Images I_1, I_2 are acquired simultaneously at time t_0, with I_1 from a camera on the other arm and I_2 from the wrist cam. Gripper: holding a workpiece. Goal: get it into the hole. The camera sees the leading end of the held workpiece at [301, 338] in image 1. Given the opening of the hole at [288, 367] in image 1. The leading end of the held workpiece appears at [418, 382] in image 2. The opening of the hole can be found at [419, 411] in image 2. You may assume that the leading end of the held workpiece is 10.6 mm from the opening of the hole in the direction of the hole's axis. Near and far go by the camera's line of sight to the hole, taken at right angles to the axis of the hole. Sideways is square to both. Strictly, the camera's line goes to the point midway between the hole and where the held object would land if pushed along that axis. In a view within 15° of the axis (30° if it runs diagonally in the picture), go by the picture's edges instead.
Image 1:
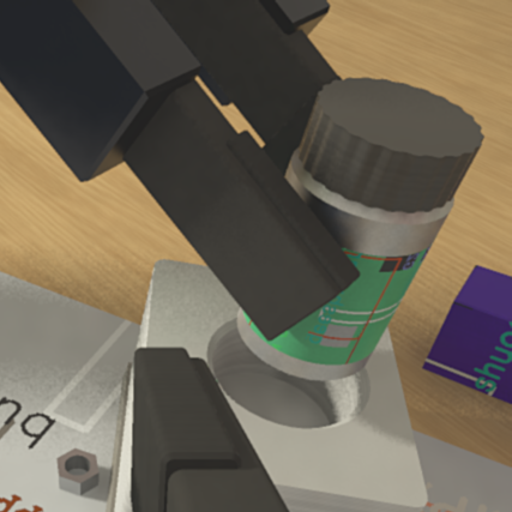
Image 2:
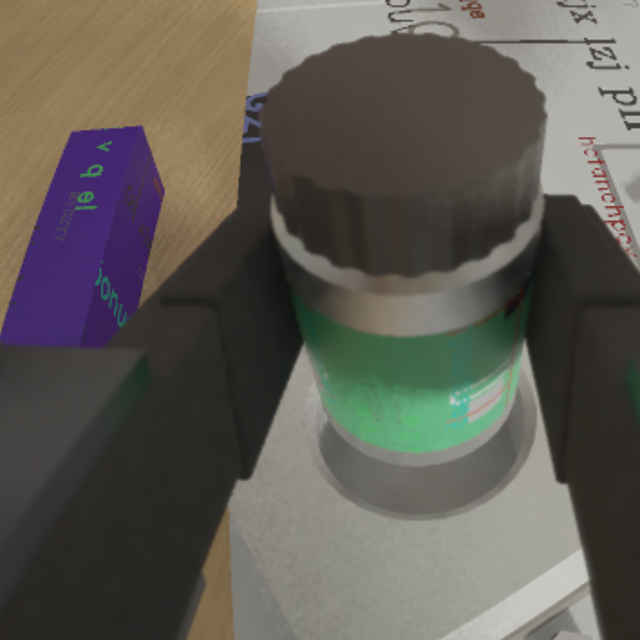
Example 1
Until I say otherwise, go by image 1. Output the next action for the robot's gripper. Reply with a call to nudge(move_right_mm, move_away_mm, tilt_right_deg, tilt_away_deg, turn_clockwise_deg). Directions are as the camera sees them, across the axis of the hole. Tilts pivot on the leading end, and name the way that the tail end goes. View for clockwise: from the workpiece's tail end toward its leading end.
nudge(0.0, 0.0, 0, 0, 0)
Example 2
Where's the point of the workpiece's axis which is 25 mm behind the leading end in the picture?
[335, 259]
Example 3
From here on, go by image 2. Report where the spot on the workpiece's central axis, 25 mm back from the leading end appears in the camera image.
[412, 294]
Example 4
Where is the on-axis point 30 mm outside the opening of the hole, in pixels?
[414, 317]
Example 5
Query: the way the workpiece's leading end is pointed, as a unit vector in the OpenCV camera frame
[0.00, 0.65, 0.76]
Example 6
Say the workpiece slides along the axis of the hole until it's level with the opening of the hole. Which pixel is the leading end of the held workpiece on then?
[419, 411]
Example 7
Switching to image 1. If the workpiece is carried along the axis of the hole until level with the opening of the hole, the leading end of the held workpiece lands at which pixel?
[288, 367]
